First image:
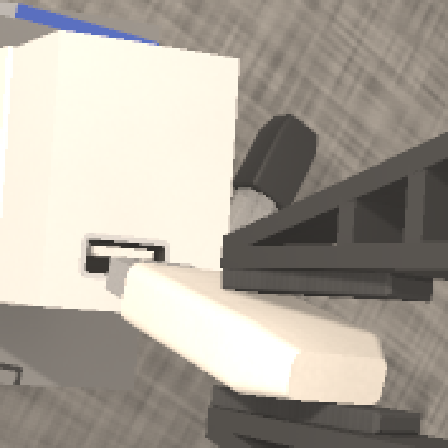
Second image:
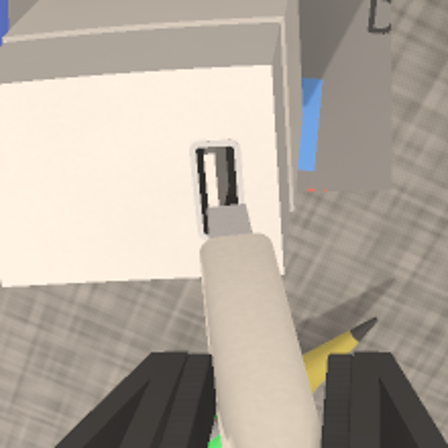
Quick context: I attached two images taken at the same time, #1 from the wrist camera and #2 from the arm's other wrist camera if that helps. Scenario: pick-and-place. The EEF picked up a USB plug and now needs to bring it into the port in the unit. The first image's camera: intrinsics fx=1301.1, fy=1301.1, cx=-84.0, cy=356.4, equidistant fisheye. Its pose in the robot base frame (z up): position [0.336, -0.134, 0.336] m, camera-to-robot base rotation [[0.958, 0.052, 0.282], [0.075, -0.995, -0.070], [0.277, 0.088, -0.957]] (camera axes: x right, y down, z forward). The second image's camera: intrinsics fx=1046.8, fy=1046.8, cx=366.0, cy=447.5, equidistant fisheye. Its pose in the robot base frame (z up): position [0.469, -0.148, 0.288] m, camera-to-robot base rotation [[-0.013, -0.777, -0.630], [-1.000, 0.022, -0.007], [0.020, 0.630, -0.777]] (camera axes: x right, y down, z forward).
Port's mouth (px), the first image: (125, 258)
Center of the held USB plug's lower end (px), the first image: (148, 277)
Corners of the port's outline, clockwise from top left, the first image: (87, 238), (165, 245), (162, 278), (84, 272)
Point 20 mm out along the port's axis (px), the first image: (192, 261)
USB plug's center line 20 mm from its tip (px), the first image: (215, 312)
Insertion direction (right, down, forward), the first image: [-0.28, -0.09, 0.96]
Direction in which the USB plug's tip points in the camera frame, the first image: [-0.23, -0.26, 0.94]
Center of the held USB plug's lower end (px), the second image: (229, 250)
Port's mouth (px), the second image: (218, 191)
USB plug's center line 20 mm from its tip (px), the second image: (248, 347)
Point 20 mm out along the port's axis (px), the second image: (200, 269)
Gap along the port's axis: 12 mm
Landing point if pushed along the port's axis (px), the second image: (238, 205)
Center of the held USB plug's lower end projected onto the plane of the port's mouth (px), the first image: (110, 274)

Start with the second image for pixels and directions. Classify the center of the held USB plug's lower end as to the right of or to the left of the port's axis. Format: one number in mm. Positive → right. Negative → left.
3

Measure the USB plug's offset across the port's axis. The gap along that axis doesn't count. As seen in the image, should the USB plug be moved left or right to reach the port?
Left

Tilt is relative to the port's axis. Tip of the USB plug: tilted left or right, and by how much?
Left by 10°

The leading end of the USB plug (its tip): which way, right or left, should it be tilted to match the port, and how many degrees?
Right, 10°

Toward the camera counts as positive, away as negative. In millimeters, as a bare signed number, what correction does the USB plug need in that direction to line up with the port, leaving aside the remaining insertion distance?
1
